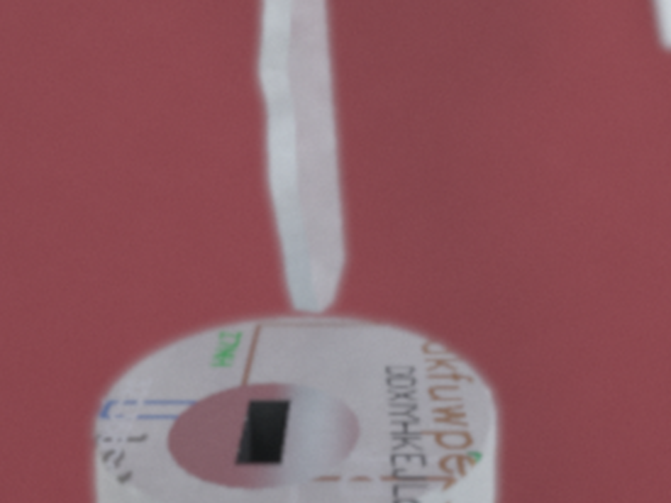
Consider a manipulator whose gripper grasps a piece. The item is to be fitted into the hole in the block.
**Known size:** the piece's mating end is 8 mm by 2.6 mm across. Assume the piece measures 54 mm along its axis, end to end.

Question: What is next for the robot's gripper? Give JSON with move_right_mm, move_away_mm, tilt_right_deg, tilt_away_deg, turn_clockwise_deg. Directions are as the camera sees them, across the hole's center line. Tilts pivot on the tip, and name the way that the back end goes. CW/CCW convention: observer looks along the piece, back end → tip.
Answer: {"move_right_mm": -4.1, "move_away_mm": -15.6, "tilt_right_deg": 4, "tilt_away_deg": 0, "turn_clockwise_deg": -26}
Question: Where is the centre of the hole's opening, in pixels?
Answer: (264, 431)
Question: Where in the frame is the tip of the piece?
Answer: (313, 305)
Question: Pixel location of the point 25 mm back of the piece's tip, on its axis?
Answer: (291, 30)
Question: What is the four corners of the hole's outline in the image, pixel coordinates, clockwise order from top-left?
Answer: (248, 400), (291, 400), (282, 466), (233, 466)
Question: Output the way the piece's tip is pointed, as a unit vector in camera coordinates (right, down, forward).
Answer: [0.07, 0.99, 0.15]
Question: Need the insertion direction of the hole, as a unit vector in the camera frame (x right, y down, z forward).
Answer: [0.00, 0.99, 0.15]
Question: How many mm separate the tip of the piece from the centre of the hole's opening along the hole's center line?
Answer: 2.7 mm
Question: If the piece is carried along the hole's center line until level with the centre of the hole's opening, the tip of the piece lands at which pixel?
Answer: (313, 333)
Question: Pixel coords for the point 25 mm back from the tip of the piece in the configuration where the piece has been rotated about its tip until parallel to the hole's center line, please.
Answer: (311, 30)
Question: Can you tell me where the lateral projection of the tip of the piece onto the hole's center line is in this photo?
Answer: (263, 397)
